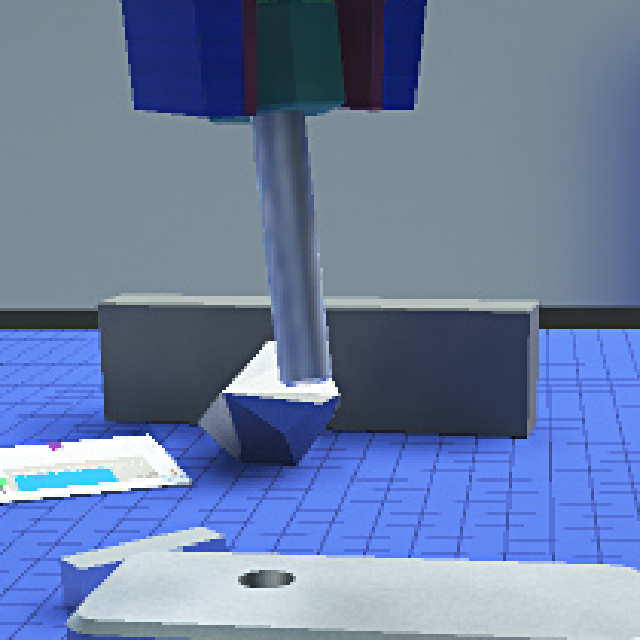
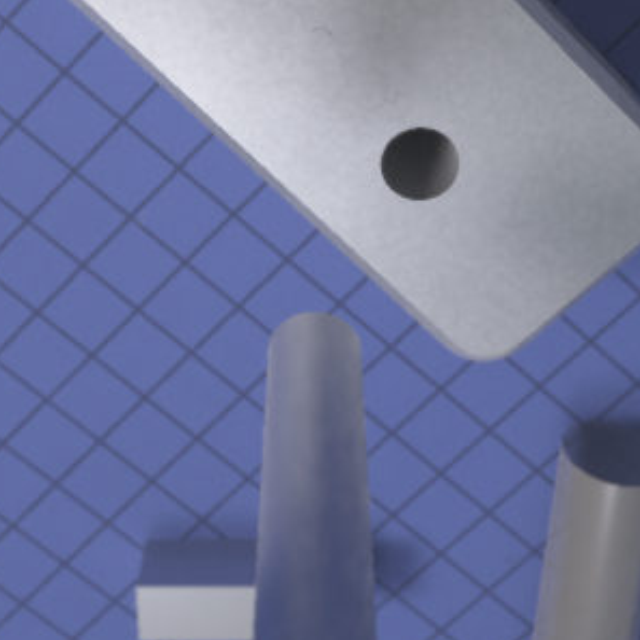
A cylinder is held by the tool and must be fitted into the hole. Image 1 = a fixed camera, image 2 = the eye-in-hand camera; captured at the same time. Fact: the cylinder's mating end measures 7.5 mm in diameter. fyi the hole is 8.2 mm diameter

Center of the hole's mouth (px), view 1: (266, 579)
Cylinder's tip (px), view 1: (306, 383)
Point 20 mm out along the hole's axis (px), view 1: (261, 440)
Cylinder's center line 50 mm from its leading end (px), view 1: (266, 16)
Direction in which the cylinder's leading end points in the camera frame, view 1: [0.11, 0.98, 0.18]
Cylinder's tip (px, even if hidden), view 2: (314, 342)
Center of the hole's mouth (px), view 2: (420, 164)
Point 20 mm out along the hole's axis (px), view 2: (441, 257)
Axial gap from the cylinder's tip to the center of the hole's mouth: 2.57 cm
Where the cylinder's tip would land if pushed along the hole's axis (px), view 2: (314, 205)
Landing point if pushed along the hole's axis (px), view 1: (311, 556)
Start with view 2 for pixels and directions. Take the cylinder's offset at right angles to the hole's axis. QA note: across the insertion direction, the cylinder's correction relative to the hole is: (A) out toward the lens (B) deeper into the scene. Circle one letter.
A
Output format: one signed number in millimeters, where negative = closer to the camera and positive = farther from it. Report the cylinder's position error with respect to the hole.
3.3
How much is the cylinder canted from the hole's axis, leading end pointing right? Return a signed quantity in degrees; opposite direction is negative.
1
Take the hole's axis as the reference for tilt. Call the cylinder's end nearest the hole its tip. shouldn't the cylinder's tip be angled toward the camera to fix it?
no
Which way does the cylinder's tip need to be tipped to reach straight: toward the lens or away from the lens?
Away from the lens, by 8°.
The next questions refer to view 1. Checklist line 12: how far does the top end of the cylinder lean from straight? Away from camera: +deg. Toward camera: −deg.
7°
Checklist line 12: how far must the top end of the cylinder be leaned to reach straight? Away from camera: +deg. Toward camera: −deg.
-7°
